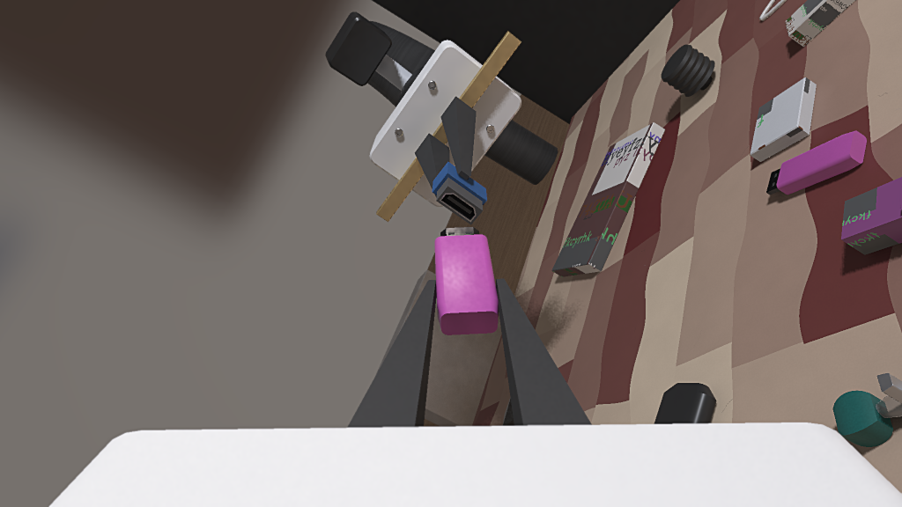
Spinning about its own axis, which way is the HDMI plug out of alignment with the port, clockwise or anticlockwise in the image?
It's out anticlockwise.
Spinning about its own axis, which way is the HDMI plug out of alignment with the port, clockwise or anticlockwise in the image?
It's out anticlockwise.
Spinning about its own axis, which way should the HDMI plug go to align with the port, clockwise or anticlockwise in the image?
It should go clockwise.
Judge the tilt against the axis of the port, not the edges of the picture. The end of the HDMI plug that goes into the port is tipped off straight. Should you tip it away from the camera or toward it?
away
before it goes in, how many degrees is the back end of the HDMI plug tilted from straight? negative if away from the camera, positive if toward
-6°
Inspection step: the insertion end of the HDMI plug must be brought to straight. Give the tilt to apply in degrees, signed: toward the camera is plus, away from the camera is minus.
-6°
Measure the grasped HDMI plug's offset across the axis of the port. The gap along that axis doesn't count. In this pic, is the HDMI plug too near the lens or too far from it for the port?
Too far
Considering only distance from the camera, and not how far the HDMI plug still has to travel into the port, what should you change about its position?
Move it closer to the camera
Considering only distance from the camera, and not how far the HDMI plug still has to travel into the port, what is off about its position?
It is too far from the camera
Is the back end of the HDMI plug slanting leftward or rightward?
It slants rightward.
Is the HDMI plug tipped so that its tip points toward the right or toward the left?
Its tip points toward the left.
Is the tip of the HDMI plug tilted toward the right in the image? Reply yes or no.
no
